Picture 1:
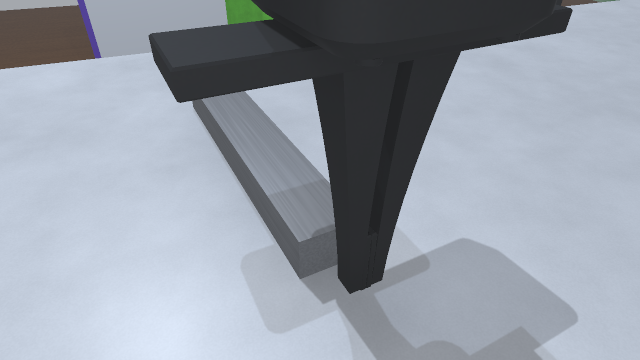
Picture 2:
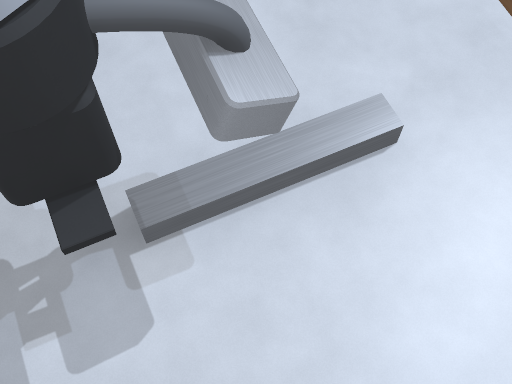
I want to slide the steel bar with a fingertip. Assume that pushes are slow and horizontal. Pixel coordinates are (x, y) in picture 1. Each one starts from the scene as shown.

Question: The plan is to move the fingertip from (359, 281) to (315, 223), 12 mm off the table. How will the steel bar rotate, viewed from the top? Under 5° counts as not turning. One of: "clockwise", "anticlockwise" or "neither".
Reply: neither

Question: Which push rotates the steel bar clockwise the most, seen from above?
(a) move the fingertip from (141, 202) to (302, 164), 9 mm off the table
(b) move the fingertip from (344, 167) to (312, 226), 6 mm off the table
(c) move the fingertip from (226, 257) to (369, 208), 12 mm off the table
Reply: (b)

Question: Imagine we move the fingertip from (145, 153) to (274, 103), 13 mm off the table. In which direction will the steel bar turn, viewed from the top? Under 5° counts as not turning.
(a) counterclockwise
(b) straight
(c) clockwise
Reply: c

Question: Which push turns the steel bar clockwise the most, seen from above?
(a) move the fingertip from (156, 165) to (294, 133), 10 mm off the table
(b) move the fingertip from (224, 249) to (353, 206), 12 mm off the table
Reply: (a)

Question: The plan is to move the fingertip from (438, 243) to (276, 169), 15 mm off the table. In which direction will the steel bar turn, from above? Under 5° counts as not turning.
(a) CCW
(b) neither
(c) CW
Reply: c

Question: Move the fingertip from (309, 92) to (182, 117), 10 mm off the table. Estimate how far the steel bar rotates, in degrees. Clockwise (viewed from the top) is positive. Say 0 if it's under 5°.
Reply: -27

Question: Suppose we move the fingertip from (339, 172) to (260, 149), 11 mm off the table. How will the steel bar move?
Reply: It slides, and turns clockwise by about 10° (seen from above).

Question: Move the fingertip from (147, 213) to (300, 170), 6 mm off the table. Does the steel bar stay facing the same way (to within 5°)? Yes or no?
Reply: No
